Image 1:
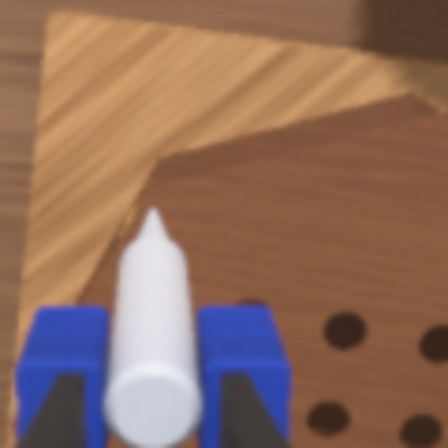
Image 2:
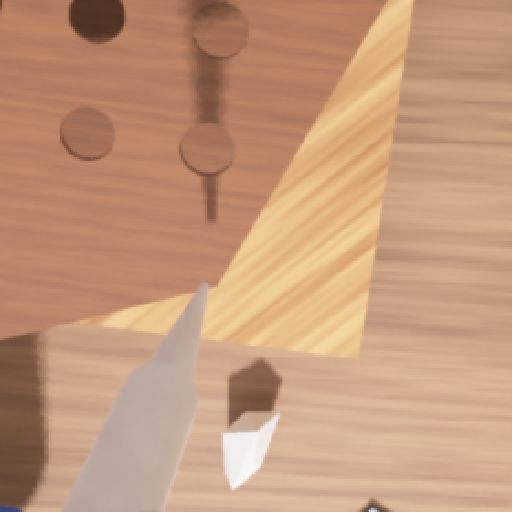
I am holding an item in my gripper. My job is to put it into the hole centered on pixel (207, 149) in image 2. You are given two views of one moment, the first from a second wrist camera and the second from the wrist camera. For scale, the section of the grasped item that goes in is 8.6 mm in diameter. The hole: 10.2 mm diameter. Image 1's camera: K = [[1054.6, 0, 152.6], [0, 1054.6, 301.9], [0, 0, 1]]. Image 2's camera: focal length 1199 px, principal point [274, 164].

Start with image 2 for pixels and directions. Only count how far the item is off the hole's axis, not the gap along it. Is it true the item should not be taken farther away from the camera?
Yes
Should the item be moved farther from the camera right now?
No
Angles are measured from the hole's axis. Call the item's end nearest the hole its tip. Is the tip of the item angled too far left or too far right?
Too far right
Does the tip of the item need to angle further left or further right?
Further left
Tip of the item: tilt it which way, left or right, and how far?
3° to the left
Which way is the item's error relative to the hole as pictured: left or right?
Right
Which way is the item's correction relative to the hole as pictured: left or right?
Left
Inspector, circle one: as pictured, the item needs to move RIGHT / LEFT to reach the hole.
Left
